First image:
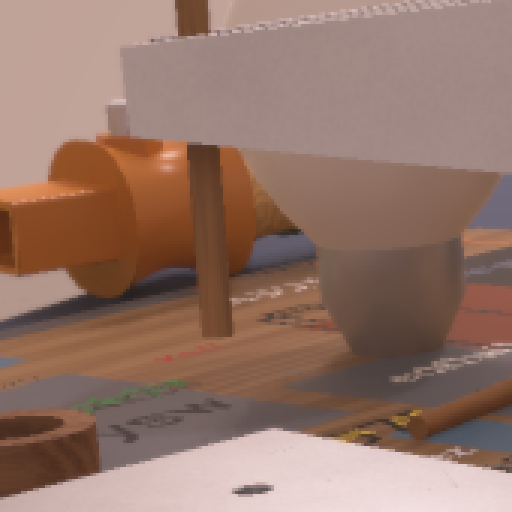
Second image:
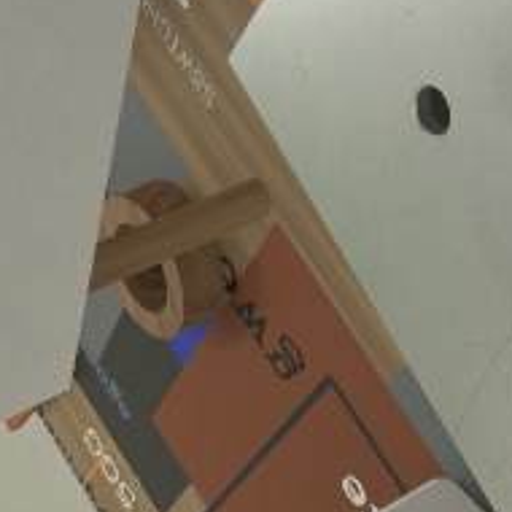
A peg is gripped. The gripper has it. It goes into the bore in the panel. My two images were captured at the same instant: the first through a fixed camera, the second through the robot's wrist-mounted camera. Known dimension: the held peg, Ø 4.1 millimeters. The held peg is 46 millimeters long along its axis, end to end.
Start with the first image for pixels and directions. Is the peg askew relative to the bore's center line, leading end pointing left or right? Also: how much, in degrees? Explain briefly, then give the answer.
Leading end at (217, 335)
30 mm back along its center line: (199, 103)
If it were straight, that would be at (195, 103)
The difference has a component of 3.6 px right
At about 8.01 px/mm, that's 3.6 / 8.01 = 0.4 mm
Its tail end leans asin(0.4 / 30) = 1° that way, so its leading end points left
So: 1 deg left
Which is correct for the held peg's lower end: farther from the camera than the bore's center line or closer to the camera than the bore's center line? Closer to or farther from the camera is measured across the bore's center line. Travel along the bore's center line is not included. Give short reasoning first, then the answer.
The first image: leading end at (217, 335), bore at (252, 489)
The second image: leading end at (259, 197), bore at (430, 111)
Let g be the gap along the axis, d the offset away from the first image's camera, and s the offset to the right in the first image
s ≈ -2.6 mm
In the first image it looks 20.1 mm out along the axis: 0.97 g + 0.24 d = 20.1
In the second image it looks 18.3 mm out along the axis: 0.76 g + 0.6 d - 0.22 s = 18.3
Solving: g = 19.5 mm, d = 4.8 mm
So: Farther
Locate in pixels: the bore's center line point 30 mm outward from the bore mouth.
(231, 260)
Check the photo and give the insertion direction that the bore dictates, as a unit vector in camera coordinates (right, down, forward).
[0.06, 0.97, 0.22]
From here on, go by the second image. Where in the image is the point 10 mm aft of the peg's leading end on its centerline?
(177, 232)
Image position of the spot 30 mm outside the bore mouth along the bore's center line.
(194, 215)
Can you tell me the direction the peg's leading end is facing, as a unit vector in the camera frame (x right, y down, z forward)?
[0.82, -0.43, 0.38]
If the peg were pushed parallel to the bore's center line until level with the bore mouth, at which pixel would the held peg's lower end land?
(404, 133)
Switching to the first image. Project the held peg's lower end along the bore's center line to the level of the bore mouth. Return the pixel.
(231, 483)
